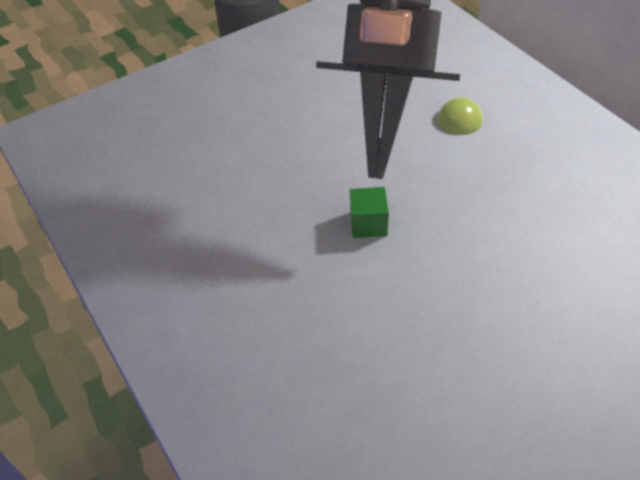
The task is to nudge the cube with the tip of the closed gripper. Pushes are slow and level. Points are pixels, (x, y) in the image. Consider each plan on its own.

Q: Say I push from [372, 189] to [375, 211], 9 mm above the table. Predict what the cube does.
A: It slides, and turns clockwise by about 20° (seen from above).

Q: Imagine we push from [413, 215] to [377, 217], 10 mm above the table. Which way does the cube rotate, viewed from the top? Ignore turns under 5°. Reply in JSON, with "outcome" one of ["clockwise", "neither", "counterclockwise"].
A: {"outcome": "neither"}

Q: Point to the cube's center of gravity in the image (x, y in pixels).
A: [368, 212]

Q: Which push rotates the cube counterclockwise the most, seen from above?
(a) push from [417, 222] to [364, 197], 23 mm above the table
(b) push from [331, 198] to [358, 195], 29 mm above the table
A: (a)
